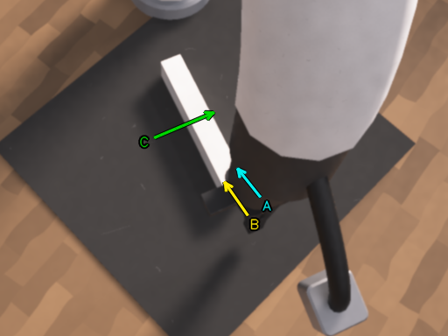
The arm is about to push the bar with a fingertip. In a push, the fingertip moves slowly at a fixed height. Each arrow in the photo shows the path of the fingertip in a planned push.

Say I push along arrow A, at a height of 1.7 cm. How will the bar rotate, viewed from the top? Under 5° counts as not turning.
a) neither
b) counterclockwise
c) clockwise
a
